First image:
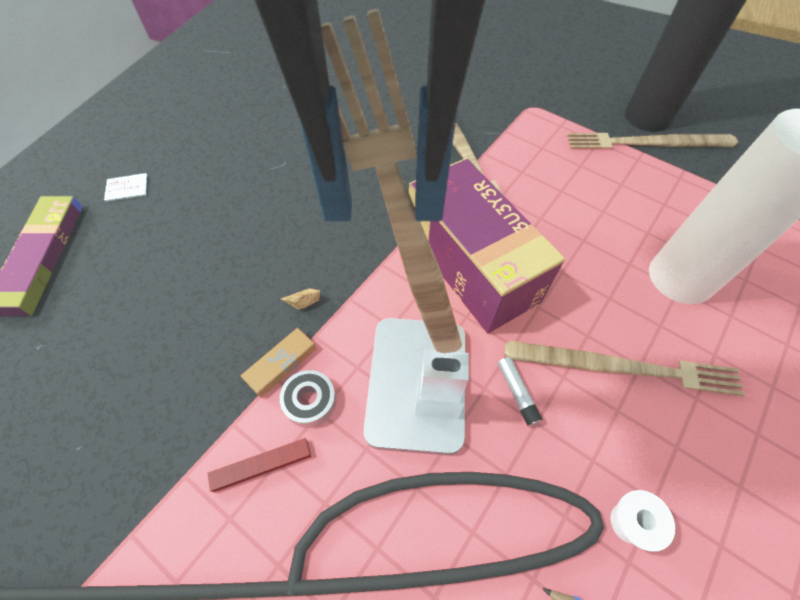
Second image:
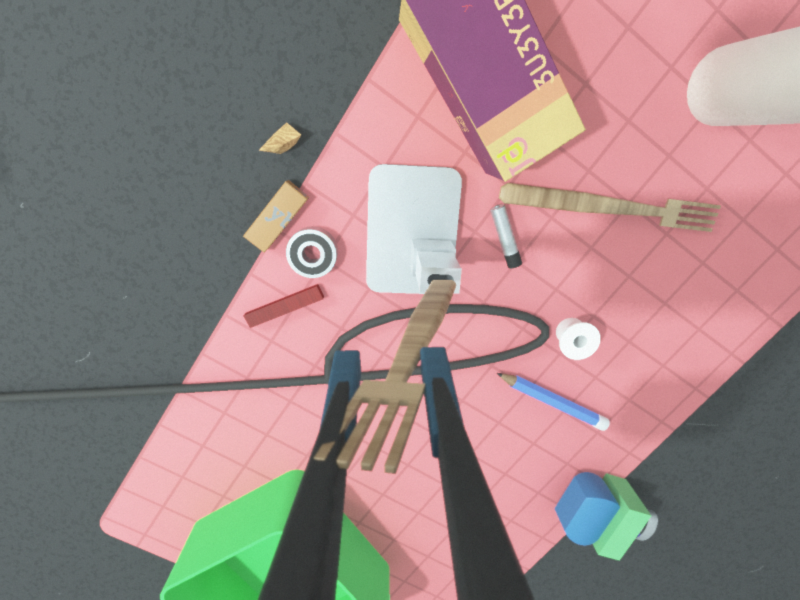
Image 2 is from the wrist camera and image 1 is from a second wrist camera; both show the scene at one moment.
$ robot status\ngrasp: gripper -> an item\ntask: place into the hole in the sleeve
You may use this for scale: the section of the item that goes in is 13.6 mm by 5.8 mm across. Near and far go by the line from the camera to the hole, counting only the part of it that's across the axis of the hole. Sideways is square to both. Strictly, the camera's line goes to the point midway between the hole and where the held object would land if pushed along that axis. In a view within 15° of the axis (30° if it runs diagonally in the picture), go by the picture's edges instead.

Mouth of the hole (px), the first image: (446, 364)
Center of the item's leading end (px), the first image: (449, 349)
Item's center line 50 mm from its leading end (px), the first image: (429, 292)
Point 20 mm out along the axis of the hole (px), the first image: (450, 348)
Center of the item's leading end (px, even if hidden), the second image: (444, 283)
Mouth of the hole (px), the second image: (440, 280)
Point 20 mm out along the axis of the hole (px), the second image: (445, 292)
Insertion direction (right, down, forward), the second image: [-0.03, -0.35, 0.94]
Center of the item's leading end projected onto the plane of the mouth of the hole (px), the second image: (441, 276)
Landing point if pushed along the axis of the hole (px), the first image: (446, 359)
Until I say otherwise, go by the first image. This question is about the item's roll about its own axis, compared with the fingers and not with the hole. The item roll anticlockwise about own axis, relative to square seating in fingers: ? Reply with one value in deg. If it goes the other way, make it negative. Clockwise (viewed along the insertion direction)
+0.8
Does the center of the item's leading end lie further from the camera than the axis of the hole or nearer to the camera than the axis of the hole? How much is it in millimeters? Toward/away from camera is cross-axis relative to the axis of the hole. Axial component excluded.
Further, 2.6 mm
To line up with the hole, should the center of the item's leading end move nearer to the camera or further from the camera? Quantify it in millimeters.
Nearer, 2.6 mm
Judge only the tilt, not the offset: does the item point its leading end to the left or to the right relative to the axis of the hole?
Right
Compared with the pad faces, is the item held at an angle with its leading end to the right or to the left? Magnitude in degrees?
Right, 14.1°
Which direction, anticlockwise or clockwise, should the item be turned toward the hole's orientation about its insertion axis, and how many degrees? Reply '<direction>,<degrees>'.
clockwise,5.9
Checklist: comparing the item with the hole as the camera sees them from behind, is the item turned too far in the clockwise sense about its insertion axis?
No
